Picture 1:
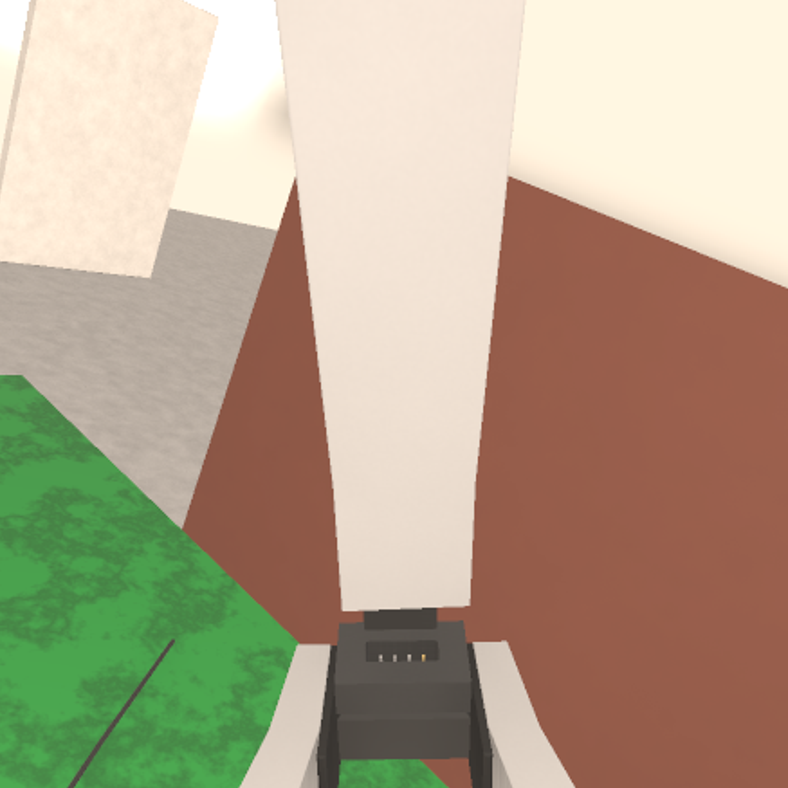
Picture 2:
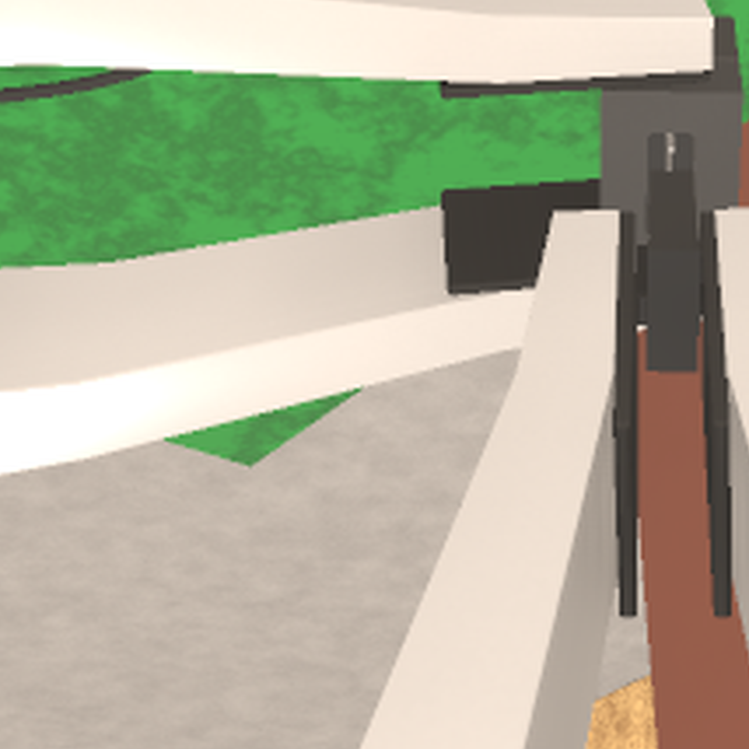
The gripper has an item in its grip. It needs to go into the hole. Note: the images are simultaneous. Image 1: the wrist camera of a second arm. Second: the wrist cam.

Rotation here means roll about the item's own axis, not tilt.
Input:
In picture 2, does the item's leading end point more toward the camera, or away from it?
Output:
away
